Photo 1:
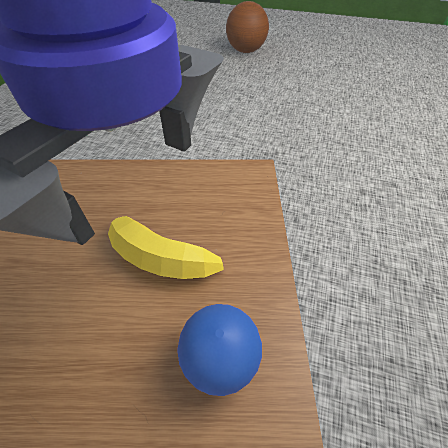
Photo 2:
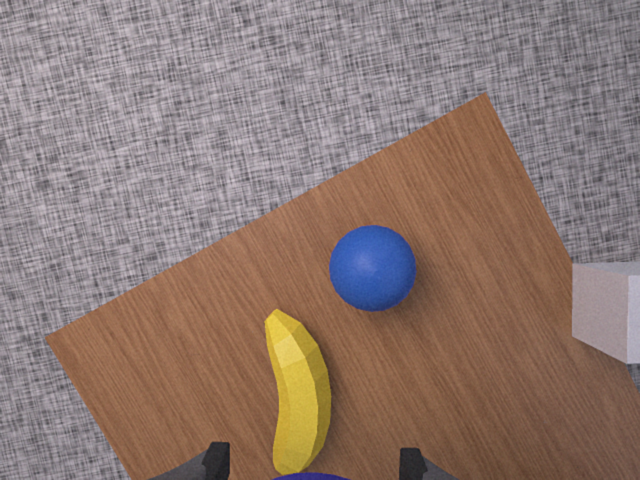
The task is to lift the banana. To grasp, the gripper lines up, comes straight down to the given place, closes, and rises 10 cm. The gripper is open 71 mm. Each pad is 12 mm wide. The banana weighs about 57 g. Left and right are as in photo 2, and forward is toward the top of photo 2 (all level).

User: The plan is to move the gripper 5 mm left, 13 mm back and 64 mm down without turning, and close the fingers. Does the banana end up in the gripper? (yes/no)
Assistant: no
